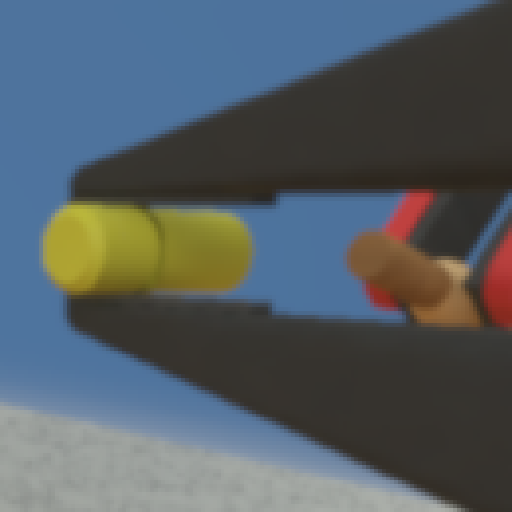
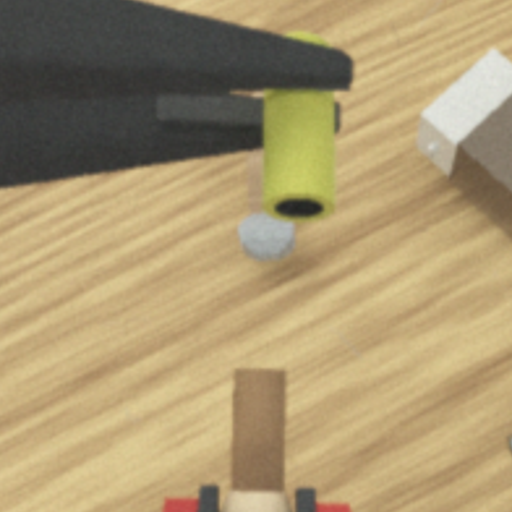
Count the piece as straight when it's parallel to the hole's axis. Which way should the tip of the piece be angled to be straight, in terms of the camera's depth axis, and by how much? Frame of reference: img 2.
Away from the camera, 16°
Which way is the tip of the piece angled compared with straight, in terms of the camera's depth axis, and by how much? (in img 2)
Toward the camera, 16°
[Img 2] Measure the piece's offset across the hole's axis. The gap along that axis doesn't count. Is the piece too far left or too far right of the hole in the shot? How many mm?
Left, 4.9 mm
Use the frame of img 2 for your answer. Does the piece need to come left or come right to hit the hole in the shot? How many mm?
Right, 4.9 mm
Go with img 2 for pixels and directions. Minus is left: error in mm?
-4.9 mm
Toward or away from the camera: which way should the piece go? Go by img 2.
Away from the camera
